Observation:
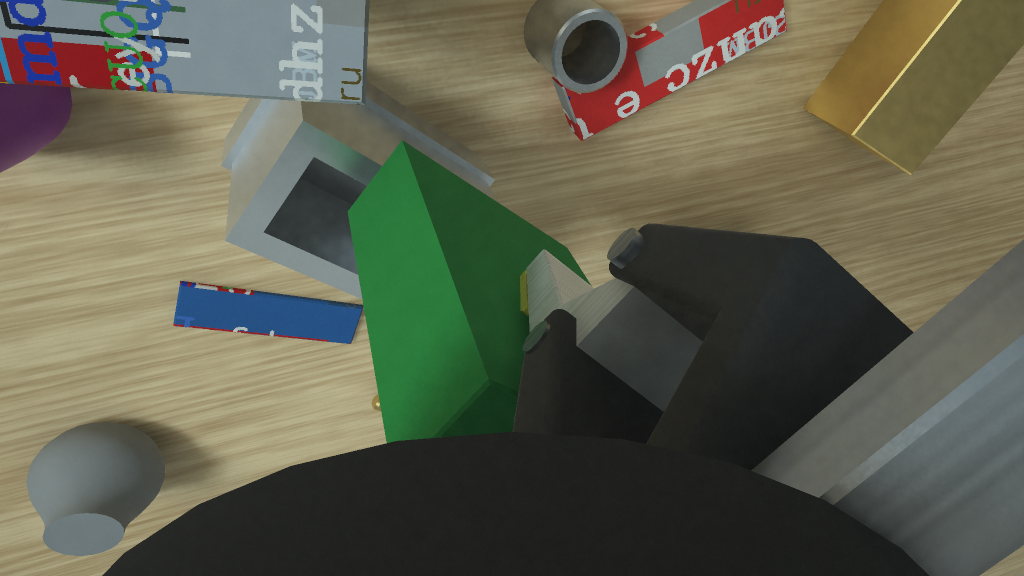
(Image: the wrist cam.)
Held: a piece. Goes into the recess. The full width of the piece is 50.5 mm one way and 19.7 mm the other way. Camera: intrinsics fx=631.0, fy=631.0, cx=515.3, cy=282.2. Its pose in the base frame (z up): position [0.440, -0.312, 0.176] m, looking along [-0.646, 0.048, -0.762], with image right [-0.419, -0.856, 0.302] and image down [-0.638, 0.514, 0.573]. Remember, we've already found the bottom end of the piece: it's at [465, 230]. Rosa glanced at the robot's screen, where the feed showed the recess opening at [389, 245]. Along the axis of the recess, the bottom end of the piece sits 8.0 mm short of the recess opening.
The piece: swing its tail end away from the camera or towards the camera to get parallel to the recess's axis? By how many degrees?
towards, 1°
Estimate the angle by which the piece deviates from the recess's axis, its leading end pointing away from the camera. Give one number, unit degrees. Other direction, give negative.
-1
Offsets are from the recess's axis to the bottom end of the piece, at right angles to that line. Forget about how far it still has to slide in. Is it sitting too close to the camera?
Yes
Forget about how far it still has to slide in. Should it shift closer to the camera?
No
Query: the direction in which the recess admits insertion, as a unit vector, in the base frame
[0.00, 0.00, -1.00]
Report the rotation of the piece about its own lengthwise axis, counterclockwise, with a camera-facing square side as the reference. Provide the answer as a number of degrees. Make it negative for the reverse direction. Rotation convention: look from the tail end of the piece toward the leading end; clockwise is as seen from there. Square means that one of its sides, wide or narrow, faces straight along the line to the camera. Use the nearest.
31
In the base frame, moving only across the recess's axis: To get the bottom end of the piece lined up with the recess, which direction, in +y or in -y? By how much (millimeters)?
+y, 18 mm
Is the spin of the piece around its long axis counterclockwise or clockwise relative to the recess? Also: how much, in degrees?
clockwise, 1°
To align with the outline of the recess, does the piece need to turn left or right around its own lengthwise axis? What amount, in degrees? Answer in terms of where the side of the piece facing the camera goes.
left, 1°
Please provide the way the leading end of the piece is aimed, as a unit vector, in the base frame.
[0.00, -0.02, -1.00]
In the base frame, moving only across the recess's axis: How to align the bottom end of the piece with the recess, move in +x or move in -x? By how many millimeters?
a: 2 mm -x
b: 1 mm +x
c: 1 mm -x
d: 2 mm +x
d
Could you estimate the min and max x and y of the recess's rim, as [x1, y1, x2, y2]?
[263, 156, 496, 315]
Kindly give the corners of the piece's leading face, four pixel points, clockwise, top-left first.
[402, 141], [564, 247], [515, 299], [350, 209]
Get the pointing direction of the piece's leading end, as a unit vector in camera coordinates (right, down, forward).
[-0.29, -0.59, 0.76]
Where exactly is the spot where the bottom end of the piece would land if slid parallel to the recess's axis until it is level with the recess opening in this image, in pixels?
[457, 213]
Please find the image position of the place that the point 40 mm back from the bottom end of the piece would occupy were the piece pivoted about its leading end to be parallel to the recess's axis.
[518, 341]
